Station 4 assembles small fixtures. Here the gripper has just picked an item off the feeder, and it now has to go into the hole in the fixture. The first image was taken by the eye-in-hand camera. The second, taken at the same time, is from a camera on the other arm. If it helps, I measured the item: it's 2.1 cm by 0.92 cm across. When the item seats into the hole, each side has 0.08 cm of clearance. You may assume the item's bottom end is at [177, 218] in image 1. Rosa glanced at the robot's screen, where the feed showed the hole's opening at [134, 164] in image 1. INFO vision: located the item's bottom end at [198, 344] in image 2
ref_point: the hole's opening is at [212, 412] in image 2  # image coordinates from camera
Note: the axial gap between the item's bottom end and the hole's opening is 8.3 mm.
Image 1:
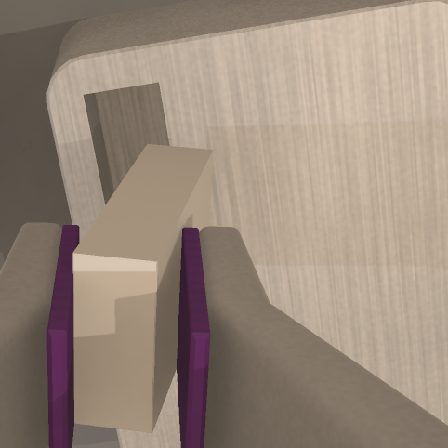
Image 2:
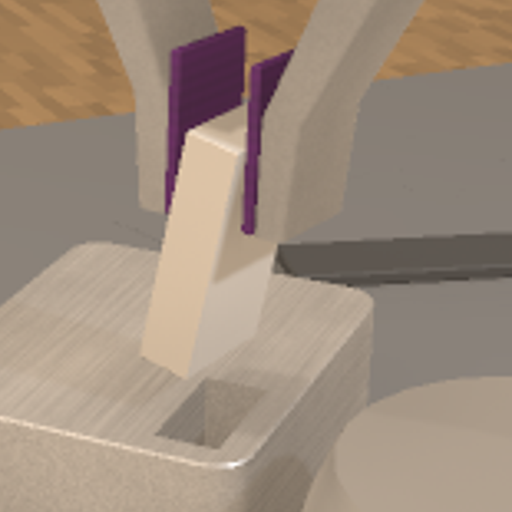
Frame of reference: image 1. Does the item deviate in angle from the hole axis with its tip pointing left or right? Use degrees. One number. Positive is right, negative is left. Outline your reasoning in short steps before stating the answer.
Tip at [177, 218]
30 mm back along its center line: [133, 306]
If it were straight, that would be at [183, 310]
The difference has a component of 49.9 px left
At about 8.53 px/mm, that's 49.9 / 8.53 = 5.8 mm
Its tail end leans asin(5.8 / 30) = 11° that way, so its tip points right
Answer: 11
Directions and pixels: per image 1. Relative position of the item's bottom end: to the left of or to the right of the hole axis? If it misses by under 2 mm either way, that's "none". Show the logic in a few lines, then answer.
Tip at [177, 218], hole at [134, 164]
Gap along the axis ≈ 8.3 mm
Pushed straight in, it lands at [176, 198]
Its miss has a component of 40.7 px right
Scale that way ≈ 6.84 px/mm
Offset = 40.7 / 6.84 = 6.0 mm
Answer: right
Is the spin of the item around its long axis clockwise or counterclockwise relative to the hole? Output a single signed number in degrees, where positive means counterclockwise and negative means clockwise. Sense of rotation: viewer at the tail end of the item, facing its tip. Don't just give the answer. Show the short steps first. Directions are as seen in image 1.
Across its tip, its midline runs from [145, 215] to [209, 221]
Matched to the hole, that would run from [146, 221] to [209, 215]
So it's rolled about 11° clockwise
Answer: -11
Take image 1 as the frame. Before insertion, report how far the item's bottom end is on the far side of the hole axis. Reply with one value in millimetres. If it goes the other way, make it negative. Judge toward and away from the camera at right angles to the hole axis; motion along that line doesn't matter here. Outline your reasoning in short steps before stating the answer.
Image 1: tip at [177, 218], hole at [134, 164]
Image 2: tip at [198, 344], hole at [212, 412]
Let g be the gap along the axis, d the offset away from image 1's camera, and s the offset to the right in image 1
s ≈ 5.9 mm
In image 1 it looks 7.3 mm out along the axis: 0.31 g + 0.95 d - 0.05 s = 7.3
In image 2 it looks 10.8 mm out along the axis: 0.89 g + 0.4 d + 0.22 s = 10.8
Solving: g = 8.3 mm, d = 5.3 mm
Answer: 5.3
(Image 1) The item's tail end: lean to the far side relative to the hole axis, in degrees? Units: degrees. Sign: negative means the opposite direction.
-1
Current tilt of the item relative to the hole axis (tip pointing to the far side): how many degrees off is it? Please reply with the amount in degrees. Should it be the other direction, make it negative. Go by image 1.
1
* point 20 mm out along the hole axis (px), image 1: [133, 213]
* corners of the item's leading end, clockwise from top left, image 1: [147, 143], [213, 149], [206, 289], [143, 283]
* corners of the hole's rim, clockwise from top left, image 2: [206, 377], [267, 390], [218, 449], [153, 435]
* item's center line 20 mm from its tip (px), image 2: [222, 239]
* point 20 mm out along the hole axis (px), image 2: [216, 299]
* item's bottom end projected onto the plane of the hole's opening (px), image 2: [196, 390]
